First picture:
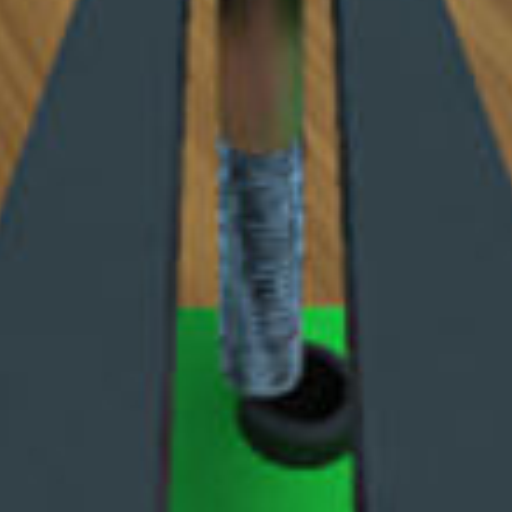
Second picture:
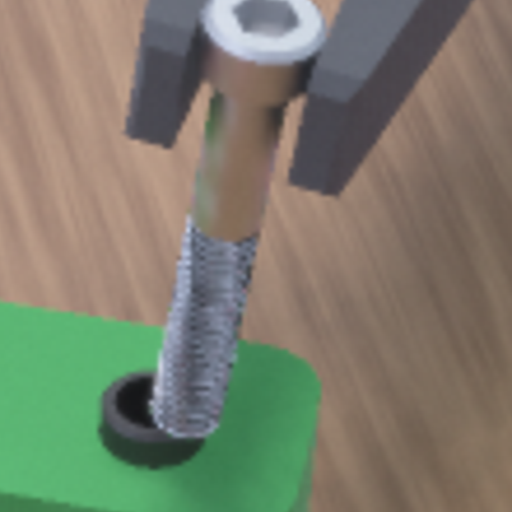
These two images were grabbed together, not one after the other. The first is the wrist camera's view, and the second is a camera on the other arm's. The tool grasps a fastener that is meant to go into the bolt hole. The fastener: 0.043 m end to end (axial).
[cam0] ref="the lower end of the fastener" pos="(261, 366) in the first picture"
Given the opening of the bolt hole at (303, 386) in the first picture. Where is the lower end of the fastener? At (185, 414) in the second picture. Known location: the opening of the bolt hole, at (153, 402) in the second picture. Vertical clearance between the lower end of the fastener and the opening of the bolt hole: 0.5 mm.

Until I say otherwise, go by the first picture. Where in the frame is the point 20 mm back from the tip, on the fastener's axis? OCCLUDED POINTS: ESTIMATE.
(260, 157)
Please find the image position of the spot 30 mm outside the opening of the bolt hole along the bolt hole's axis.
(356, 75)
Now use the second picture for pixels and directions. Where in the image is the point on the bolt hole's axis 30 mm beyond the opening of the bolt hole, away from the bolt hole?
(168, 119)
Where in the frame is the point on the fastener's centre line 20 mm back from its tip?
(220, 242)
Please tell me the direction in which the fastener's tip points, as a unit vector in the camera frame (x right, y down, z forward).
[-0.06, 0.72, 0.70]
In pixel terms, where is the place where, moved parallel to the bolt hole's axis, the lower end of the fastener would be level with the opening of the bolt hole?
(185, 418)
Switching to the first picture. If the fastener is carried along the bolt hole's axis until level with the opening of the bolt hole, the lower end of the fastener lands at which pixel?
(260, 371)
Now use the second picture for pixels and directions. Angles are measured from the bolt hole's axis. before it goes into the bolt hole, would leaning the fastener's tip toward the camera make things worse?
no
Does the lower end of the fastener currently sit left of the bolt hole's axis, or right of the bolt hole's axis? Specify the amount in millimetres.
2.7 mm right
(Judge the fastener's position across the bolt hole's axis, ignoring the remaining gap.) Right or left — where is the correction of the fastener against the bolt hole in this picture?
Left
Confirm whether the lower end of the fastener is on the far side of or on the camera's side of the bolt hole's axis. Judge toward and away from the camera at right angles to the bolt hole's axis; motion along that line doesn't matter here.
Camera's side
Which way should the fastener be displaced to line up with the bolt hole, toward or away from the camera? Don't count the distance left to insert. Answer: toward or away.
away
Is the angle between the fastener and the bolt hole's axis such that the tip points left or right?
Left
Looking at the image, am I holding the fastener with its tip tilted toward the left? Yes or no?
Yes
